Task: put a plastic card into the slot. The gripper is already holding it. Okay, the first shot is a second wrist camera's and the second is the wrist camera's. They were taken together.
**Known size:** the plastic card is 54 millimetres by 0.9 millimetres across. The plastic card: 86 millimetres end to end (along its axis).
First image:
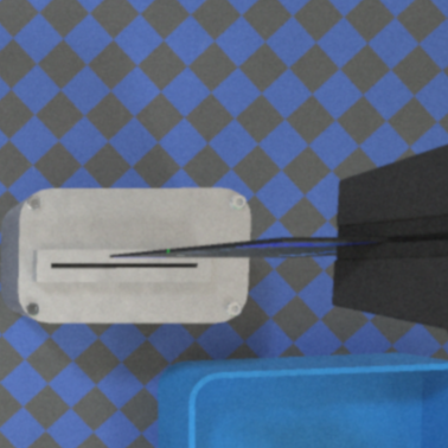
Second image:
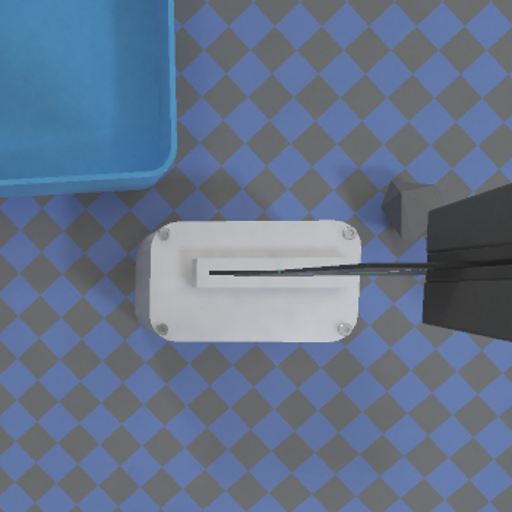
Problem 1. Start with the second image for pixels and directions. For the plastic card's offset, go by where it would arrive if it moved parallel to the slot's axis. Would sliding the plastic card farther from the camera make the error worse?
No

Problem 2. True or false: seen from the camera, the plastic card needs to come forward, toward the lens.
False
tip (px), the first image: (200, 256)
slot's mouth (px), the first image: (123, 265)
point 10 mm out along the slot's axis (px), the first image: (133, 265)
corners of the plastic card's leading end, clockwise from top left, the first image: (113, 254), (288, 254), (288, 257), (113, 257)
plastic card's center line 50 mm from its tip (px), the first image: (309, 249)
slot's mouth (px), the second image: (276, 272)
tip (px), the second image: (317, 274)
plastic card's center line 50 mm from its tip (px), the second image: (406, 270)
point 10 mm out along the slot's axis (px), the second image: (285, 271)
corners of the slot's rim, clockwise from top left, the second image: (210, 270), (342, 270), (342, 274), (210, 275)
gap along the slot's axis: 51.9 mm
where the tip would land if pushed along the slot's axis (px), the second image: (262, 277)
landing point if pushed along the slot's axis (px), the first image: (138, 259)

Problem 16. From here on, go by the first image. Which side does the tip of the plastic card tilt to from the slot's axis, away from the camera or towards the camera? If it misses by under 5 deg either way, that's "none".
none
